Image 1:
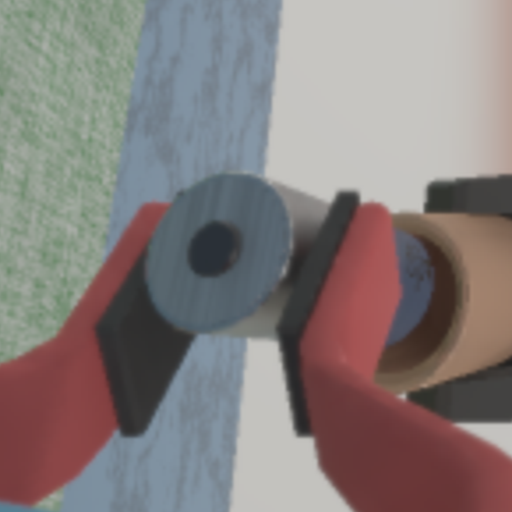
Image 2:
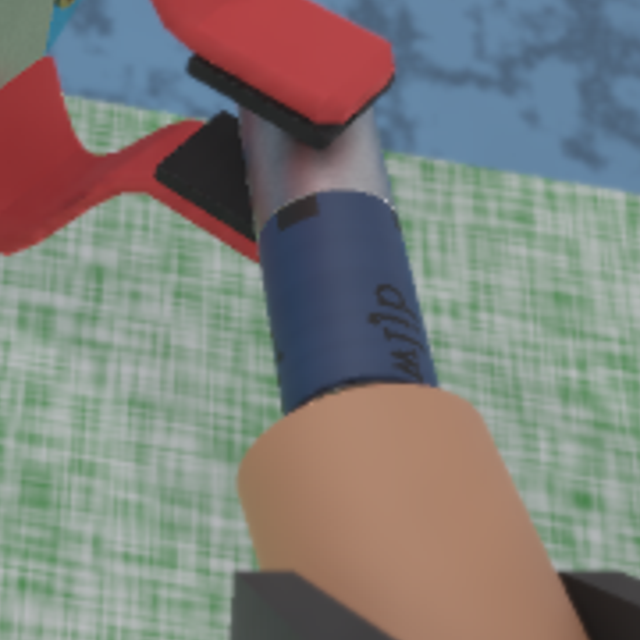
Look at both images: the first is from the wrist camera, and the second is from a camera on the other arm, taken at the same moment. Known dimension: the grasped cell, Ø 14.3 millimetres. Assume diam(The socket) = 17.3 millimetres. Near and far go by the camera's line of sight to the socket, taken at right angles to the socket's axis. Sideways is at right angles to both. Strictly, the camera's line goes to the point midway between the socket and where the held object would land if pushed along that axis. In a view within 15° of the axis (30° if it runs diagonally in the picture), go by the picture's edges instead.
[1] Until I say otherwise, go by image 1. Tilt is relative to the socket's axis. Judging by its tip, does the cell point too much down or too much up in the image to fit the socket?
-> down
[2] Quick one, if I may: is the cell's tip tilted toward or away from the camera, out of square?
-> Away
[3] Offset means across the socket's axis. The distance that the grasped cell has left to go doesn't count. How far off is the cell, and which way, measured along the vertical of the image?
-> 1.9 mm toward the top
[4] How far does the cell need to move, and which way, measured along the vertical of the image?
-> 1.9 mm toward the bottom
